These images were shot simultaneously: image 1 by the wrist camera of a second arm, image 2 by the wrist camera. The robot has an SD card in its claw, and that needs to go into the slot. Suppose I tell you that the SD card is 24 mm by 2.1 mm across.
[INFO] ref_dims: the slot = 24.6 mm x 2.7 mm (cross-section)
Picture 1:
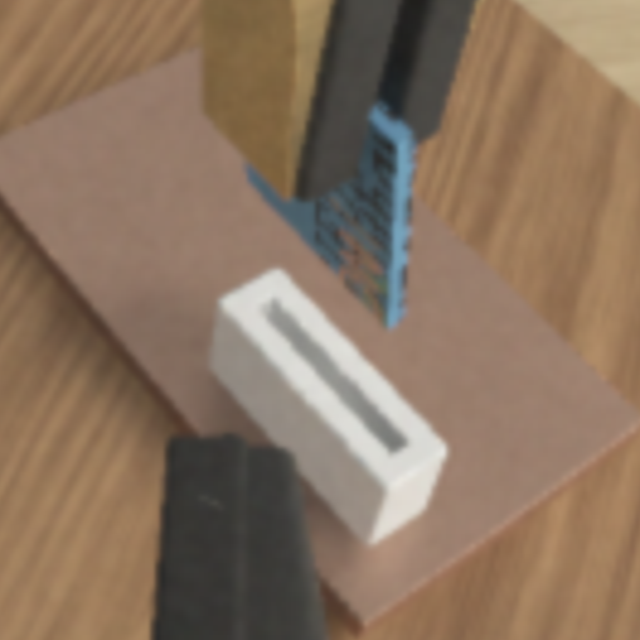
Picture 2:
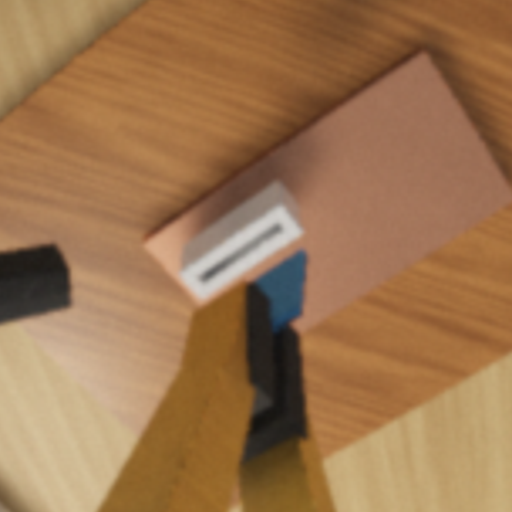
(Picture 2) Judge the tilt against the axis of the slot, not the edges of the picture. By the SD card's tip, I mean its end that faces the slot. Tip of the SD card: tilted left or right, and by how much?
Right by 6.2°
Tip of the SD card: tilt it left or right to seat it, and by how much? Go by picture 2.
Left by 6.2°
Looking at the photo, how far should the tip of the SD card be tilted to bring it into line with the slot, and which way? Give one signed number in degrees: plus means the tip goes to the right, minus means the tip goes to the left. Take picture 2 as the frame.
-6.2°
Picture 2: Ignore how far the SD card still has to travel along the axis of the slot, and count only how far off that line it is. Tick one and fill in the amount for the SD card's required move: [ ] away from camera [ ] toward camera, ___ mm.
Away from camera, 2.7 mm
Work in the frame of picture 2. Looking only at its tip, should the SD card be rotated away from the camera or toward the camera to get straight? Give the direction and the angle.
Toward the camera, 8.6°
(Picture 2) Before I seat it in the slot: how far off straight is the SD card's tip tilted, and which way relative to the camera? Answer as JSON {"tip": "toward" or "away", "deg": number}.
{"tip": "away", "deg": 8.6}
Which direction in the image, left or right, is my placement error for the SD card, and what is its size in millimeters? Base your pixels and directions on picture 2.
Right, 4.6 mm
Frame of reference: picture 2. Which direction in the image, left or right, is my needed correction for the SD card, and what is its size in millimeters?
Left, 4.6 mm
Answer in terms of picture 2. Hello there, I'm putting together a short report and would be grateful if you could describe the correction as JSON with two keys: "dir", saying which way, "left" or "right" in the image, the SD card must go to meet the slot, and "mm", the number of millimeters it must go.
{"dir": "left", "mm": 4.6}
